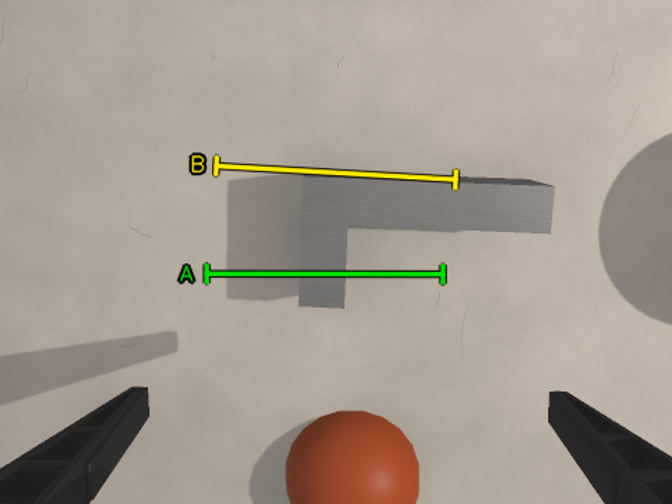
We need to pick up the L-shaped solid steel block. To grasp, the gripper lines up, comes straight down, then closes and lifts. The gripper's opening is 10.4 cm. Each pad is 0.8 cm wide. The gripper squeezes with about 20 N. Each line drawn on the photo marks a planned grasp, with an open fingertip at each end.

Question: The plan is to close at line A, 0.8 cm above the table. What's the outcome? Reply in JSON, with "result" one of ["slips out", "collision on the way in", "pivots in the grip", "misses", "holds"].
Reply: {"result": "holds"}
